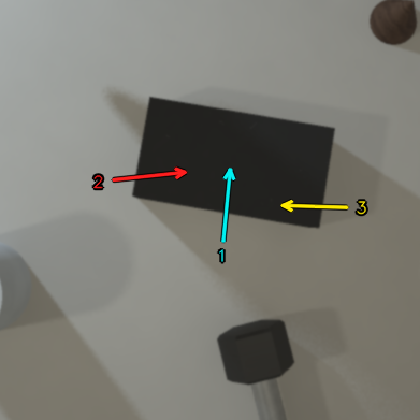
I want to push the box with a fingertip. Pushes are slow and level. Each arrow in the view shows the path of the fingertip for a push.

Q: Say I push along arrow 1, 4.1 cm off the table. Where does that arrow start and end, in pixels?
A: From [223, 240] to [230, 169]

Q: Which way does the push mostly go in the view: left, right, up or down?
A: up

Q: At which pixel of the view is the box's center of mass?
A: [232, 164]

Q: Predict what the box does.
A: It slides along with almost no turn.
